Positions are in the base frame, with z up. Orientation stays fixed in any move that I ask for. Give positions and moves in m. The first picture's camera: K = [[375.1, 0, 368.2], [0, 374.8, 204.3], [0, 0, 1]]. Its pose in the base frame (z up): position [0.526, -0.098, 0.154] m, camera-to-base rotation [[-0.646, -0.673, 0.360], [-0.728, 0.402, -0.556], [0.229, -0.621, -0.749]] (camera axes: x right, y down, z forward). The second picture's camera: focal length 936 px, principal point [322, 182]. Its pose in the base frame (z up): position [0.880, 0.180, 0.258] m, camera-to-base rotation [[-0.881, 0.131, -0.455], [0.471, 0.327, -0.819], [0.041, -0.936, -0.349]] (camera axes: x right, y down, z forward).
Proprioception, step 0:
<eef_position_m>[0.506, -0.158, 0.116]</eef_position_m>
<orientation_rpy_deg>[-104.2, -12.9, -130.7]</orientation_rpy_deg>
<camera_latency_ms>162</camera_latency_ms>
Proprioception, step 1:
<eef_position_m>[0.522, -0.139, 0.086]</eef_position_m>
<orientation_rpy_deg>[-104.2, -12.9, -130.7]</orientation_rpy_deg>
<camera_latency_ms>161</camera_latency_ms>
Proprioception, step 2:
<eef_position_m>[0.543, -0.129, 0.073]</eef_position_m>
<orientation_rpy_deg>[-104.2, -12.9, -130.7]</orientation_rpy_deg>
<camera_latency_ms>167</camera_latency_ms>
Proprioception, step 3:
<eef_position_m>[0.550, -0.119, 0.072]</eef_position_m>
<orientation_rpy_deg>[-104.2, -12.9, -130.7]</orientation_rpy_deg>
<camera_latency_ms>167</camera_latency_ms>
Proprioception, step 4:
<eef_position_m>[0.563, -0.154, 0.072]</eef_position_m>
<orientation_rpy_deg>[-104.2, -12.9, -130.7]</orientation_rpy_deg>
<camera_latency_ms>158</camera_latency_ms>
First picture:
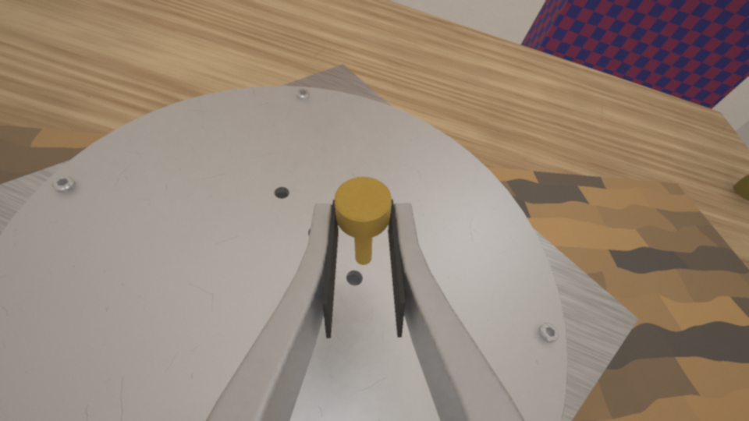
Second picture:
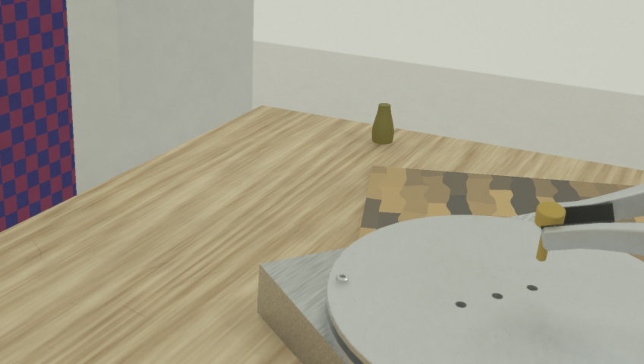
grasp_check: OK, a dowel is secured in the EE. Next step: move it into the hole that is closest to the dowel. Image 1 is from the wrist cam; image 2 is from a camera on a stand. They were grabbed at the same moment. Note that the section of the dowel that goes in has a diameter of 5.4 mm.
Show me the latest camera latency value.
158 ms

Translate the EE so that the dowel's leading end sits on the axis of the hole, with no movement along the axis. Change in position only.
[0.001, 0.000, 0.000]

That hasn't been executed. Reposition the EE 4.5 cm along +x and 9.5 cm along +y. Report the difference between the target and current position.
[0.045, 0.095, 0.000]

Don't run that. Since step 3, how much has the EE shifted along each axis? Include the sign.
[0.013, -0.035, 0.000]
